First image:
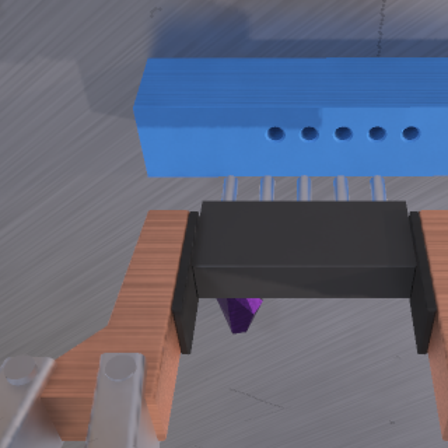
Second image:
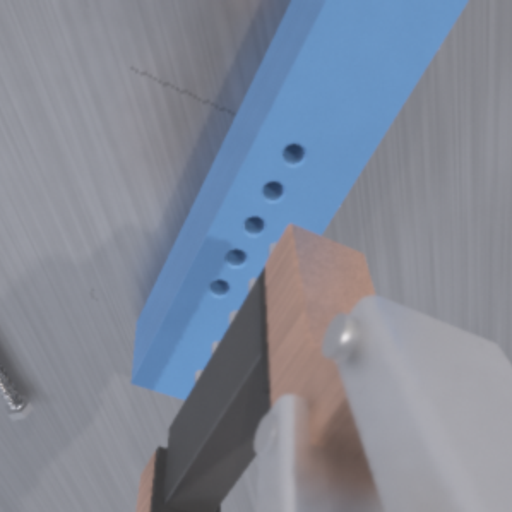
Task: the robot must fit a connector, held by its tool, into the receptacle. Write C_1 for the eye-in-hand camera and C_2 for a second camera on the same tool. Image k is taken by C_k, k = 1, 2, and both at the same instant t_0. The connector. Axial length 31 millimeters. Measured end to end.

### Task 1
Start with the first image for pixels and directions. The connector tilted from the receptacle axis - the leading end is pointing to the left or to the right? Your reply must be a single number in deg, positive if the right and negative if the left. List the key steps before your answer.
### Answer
Leading end at [304, 181]
30 mm back along its center line: [304, 280]
If it were straight, that would be at [304, 284]
The difference has a component of 0.5 px to the left
At about 5.32 px/mm, that's 0.5 / 5.32 = 0.1 mm
Its back end leans asin(0.1 / 30) = 0° that way
Final answer: 0

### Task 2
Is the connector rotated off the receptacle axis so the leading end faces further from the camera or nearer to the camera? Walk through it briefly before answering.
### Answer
Leading end at [304, 181]
30 mm back along its center line: [304, 280]
If it were straight, that would be at [304, 284]
The difference has a component of 3.7 px nearer to the camera
At about 3.51 px/mm, that's 3.7 / 3.51 = 1.1 mm
Its back end leans asin(1.1 / 30) = 2° that way, so its leading end points further from the camera
Final answer: Further

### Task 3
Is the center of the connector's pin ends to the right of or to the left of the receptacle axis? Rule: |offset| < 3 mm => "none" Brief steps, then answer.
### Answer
Leading end at [304, 181], receptacle at [342, 134]
Gap along the axis ≈ 16.7 mm
Pushed straight in, it lands at [303, 135]
Its miss has a component of 39.1 px to the left
Scale that way ≈ 4.23 px/mm
Offset = 39.1 / 4.23 = 9.2 mm
Final answer: Left
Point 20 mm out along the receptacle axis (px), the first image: [347, 190]
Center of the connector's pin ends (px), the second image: [237, 317]
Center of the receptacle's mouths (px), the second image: [254, 226]
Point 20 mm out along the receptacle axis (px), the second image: [260, 290]
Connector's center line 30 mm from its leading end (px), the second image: [237, 436]
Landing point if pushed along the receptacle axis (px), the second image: [234, 264]

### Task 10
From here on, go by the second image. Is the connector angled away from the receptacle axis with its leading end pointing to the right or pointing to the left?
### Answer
Right

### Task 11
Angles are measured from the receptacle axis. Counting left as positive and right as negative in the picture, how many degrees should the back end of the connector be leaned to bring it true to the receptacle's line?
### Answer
-2°
